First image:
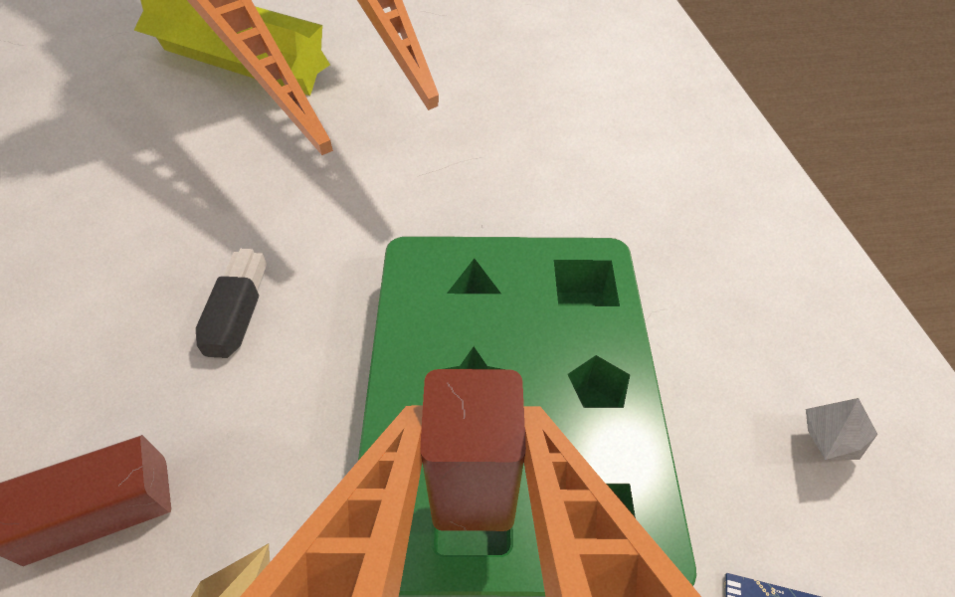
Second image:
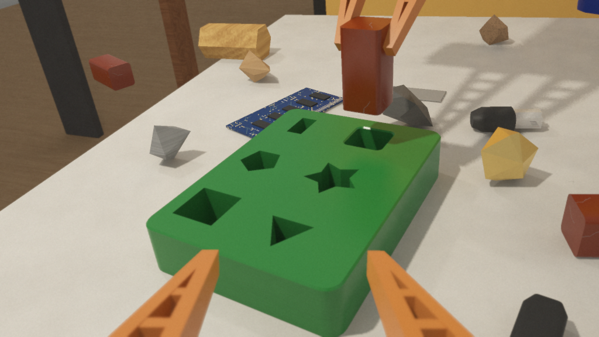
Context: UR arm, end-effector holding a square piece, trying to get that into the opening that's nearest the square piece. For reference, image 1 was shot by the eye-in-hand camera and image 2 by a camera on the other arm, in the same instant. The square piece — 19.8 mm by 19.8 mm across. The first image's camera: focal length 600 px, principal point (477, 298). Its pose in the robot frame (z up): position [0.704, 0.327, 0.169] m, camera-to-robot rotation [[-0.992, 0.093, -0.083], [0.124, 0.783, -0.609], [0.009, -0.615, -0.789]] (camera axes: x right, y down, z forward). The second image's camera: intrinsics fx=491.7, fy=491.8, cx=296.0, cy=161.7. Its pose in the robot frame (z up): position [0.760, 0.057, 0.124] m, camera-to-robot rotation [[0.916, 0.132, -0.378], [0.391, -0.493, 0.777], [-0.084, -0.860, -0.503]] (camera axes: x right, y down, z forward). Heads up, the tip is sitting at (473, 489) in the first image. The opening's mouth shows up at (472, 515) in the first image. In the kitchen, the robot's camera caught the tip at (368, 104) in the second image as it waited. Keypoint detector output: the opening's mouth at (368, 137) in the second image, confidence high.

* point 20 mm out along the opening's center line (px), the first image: (472, 488)
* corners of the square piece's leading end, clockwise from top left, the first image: (435, 451), (512, 452), (515, 531), (431, 530)
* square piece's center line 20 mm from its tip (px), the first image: (473, 456)
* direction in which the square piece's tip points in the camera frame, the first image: [0.00, 0.62, 0.79]
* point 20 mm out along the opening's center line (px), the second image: (368, 101)
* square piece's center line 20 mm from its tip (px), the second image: (367, 66)
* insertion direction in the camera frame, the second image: [0.08, 0.86, 0.50]
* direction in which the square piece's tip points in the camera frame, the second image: [0.08, 0.86, 0.51]
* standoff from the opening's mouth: 1.84 cm
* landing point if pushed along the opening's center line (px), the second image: (368, 137)
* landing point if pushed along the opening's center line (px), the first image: (473, 514)
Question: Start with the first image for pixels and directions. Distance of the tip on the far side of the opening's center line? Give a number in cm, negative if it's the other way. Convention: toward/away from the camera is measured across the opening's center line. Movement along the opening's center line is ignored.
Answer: +0.01
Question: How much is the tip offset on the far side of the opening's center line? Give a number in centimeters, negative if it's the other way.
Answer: +0.01
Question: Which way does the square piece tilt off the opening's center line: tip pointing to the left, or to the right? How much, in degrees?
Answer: 0°
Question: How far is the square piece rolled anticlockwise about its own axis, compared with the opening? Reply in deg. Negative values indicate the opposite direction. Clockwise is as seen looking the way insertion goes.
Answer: 0
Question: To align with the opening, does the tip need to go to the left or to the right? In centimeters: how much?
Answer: 0.02 cm left
